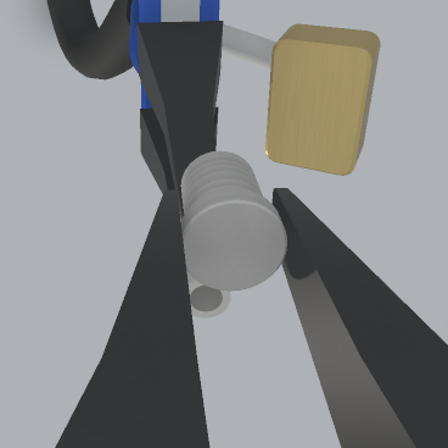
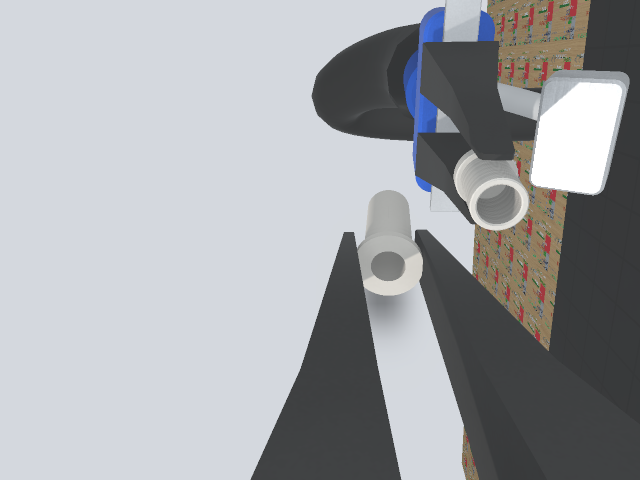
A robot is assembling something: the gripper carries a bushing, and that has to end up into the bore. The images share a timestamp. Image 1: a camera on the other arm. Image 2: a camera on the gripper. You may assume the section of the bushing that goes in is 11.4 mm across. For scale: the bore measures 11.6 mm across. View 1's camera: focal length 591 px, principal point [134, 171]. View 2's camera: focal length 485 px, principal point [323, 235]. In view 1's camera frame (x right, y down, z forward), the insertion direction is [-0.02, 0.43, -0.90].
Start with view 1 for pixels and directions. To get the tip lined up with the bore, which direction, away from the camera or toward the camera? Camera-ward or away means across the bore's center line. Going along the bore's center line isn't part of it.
toward
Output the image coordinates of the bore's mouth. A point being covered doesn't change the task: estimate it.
[218, 184]
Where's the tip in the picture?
[206, 298]
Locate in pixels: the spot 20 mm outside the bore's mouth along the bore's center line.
[208, 146]
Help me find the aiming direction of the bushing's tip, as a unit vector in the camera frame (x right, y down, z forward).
[-0.02, 0.43, -0.90]
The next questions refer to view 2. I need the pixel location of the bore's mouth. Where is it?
[499, 205]
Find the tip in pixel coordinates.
[388, 209]
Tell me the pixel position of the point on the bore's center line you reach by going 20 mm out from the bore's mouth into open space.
[516, 240]
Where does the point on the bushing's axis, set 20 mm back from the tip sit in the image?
[388, 242]
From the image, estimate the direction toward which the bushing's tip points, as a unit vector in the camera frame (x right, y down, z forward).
[0.12, -0.45, 0.88]
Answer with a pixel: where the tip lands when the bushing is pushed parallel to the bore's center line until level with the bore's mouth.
[388, 208]
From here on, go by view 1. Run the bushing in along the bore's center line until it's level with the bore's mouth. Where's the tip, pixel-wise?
[206, 298]
